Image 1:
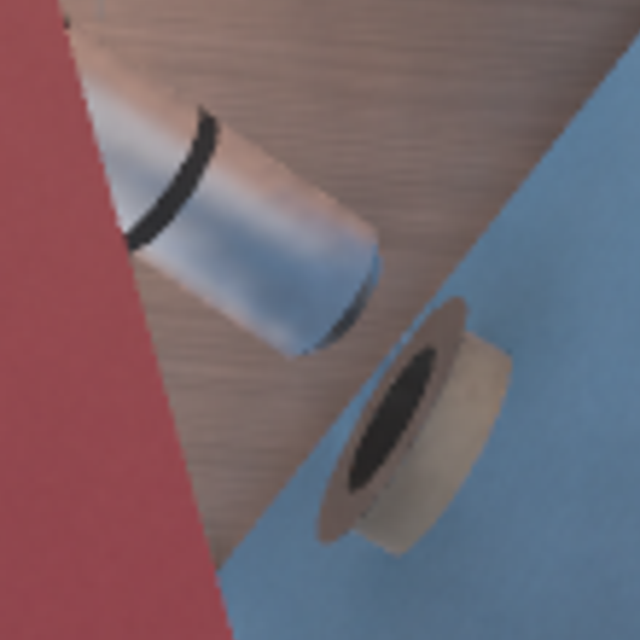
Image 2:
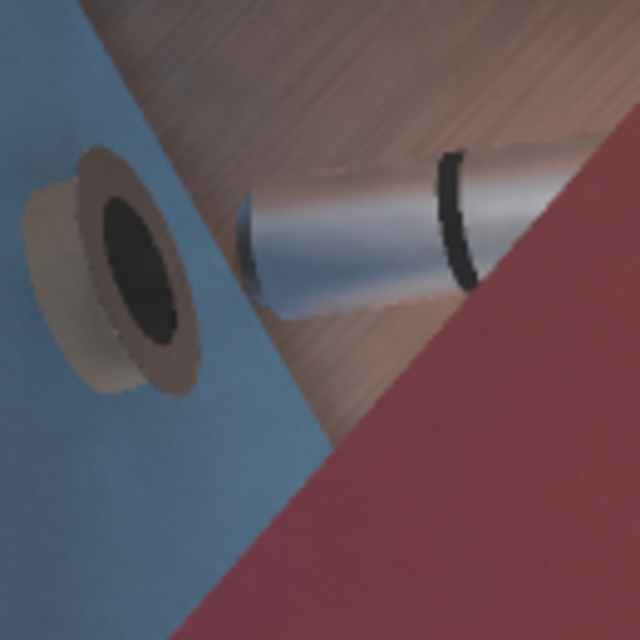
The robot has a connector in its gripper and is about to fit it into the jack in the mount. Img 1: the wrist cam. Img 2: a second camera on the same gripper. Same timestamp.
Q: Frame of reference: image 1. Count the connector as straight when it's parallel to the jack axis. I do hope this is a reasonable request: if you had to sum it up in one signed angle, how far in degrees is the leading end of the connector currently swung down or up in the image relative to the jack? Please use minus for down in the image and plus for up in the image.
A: -4°
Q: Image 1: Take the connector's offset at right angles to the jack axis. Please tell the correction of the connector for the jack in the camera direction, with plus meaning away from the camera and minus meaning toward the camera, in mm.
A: -0.7 mm
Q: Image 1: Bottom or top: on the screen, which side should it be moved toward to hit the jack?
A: bottom
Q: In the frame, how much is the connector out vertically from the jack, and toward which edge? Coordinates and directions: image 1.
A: 3.2 mm, toward the top edge
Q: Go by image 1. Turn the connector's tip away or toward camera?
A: toward
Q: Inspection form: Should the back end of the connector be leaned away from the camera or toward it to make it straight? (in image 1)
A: The back end should be leaned 9° away from the camera.
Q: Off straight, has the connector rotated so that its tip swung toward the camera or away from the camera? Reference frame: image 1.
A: Away from the camera
